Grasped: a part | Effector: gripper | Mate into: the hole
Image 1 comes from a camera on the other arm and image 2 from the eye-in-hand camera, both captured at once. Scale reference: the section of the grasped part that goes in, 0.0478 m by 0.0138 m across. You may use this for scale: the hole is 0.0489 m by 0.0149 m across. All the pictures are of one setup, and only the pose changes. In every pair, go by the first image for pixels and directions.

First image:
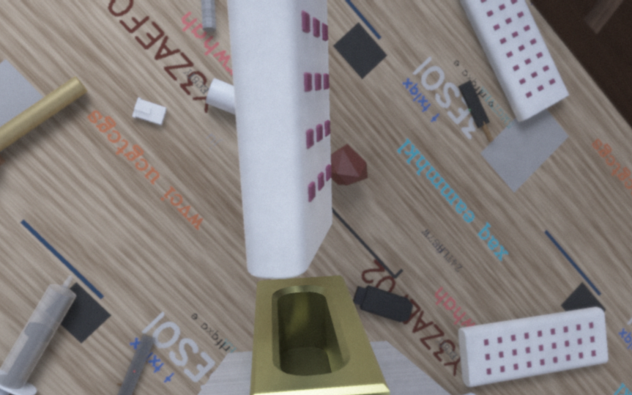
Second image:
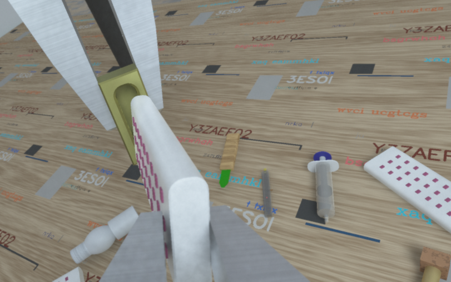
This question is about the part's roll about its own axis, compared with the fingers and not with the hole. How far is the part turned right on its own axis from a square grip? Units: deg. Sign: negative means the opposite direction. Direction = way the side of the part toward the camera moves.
0
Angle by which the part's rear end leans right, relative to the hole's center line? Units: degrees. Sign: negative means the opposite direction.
0
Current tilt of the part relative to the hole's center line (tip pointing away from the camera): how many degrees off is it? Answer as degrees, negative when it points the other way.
+1
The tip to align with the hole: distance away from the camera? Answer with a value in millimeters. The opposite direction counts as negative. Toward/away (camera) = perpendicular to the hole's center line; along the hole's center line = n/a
-2.9
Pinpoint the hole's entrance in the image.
[305, 321]
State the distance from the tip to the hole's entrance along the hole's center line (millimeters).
20.9 mm

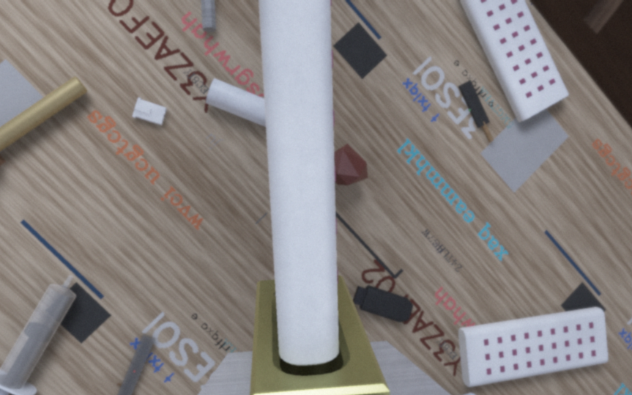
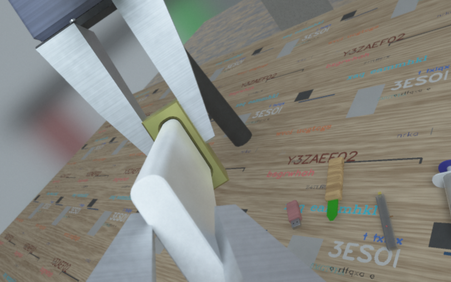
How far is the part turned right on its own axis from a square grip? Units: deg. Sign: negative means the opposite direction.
+29
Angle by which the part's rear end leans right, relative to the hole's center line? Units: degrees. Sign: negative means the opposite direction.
0
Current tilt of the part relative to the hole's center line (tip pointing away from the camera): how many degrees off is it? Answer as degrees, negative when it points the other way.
0
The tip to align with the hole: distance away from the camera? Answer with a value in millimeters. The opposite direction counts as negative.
+0.3
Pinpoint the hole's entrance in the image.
[305, 321]
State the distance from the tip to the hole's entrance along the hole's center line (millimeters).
0.9 mm

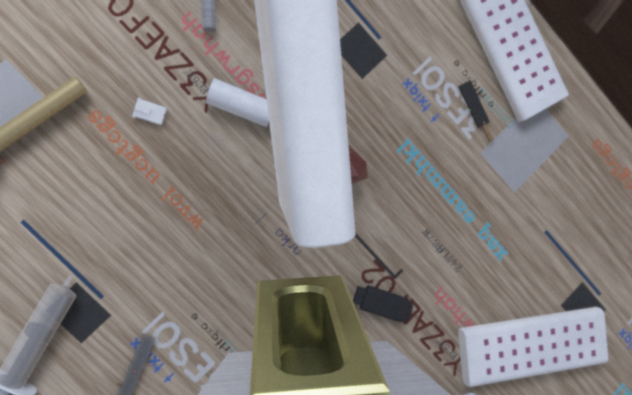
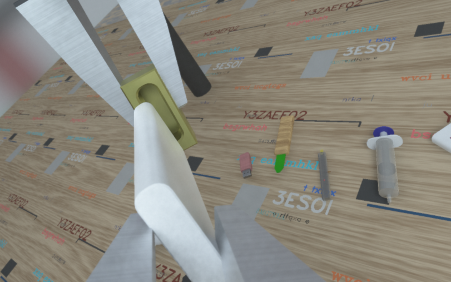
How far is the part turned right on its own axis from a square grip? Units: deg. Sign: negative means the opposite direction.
+29
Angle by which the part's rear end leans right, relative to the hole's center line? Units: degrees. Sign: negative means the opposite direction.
-4
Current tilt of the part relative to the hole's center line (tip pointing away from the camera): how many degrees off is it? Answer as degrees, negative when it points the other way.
+2
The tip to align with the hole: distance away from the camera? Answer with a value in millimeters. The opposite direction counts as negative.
-3.0
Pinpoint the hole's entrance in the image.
[305, 321]
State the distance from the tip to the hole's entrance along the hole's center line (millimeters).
27.8 mm

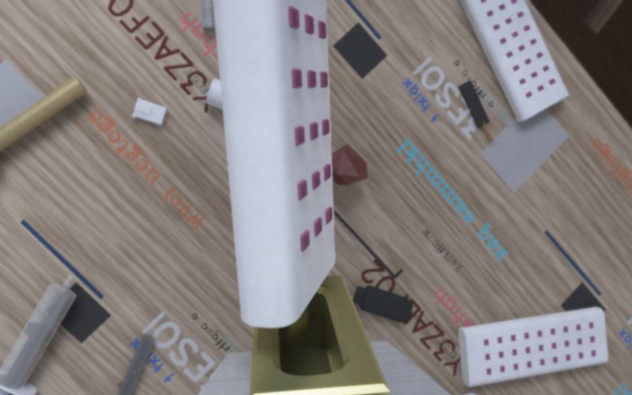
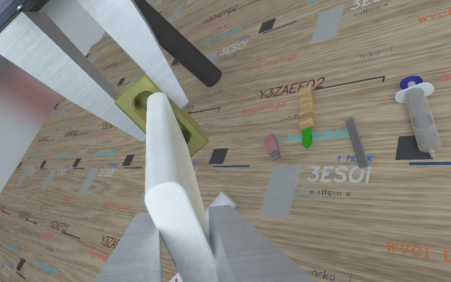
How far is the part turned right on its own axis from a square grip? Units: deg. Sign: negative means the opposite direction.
+18
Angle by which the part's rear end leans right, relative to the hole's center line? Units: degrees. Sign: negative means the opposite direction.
0
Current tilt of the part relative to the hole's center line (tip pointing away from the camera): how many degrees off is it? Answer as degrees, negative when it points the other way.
0
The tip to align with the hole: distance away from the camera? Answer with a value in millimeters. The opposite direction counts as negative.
-1.4
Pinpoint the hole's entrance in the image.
[305, 321]
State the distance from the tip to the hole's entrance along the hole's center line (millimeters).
9.4 mm
